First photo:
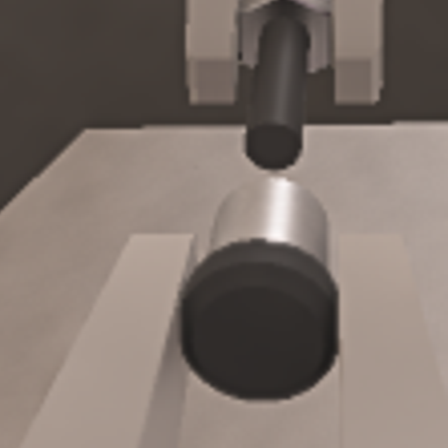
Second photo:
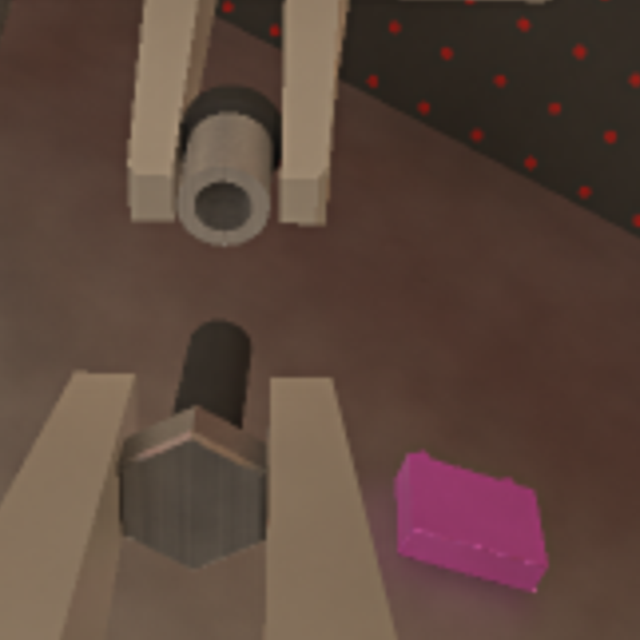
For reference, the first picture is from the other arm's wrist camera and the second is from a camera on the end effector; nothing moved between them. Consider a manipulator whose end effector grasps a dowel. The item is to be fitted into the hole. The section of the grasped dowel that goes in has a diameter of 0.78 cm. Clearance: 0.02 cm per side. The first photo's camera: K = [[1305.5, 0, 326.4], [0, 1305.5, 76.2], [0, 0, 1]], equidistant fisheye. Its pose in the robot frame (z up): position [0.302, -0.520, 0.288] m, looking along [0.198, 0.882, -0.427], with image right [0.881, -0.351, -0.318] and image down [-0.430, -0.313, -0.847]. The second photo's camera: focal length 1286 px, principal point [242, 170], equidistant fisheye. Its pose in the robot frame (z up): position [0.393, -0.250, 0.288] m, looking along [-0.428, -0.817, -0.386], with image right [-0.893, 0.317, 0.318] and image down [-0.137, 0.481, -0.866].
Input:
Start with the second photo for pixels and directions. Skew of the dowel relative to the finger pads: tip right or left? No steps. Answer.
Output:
Right

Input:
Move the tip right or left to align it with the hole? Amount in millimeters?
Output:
Left, 1.8 mm

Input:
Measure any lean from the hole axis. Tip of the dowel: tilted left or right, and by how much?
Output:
Right by 2°

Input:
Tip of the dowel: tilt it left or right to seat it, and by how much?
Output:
Left by 2°

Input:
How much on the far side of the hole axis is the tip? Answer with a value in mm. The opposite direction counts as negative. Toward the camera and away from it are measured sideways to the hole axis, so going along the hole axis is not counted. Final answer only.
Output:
2.0

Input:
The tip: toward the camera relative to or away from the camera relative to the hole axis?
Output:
Away

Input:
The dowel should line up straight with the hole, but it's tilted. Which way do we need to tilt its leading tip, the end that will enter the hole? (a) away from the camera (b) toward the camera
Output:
b

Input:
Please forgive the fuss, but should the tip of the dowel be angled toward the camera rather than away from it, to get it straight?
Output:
Yes
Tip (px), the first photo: [272, 147]
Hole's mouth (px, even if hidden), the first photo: [271, 231]
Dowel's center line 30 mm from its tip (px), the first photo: [285, 35]
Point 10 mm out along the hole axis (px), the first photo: [276, 193]
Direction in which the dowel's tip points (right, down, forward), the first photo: [-0.03, 0.52, -0.85]
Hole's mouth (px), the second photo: [223, 206]
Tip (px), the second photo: [220, 349]
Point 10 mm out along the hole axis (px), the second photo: [218, 246]
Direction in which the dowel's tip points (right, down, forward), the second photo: [0.06, -0.32, 0.95]
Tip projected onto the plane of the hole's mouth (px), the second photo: [234, 220]
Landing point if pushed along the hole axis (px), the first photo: [258, 248]
